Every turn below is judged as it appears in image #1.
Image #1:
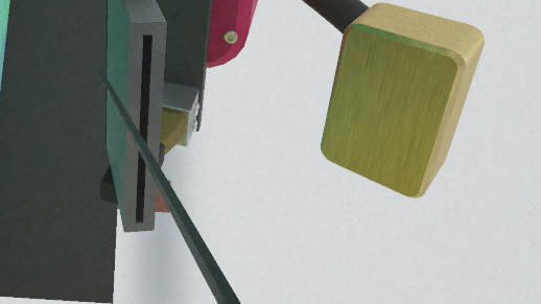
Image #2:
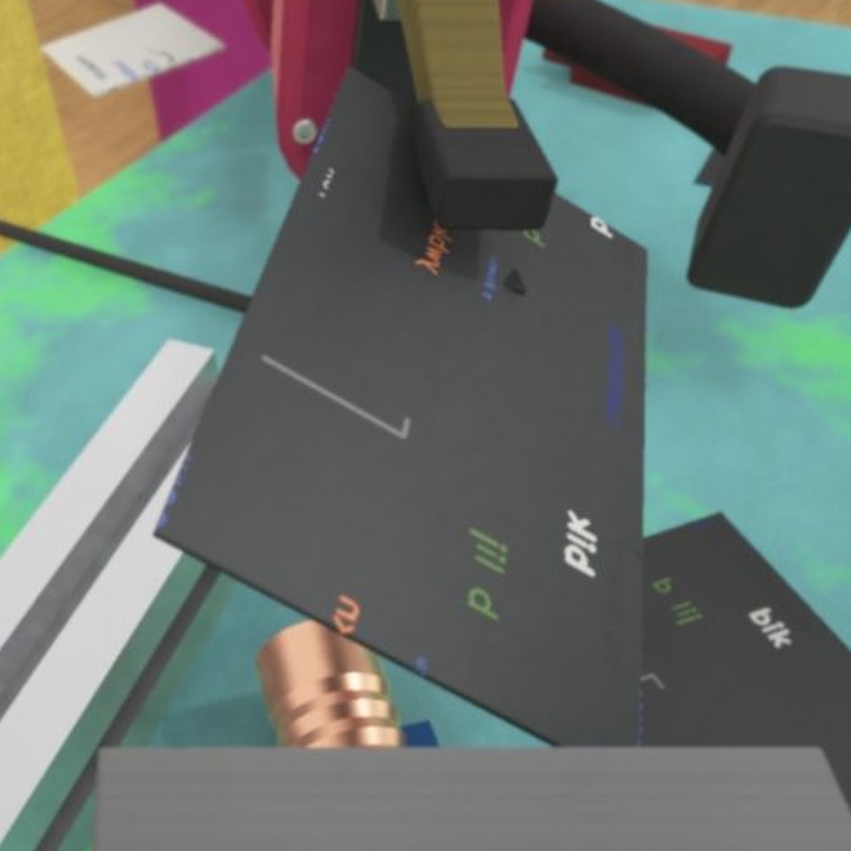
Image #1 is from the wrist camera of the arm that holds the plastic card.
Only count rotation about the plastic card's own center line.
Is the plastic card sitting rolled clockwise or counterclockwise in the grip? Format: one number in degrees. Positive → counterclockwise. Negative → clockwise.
27
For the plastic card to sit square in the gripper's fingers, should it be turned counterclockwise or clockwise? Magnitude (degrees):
27° clockwise
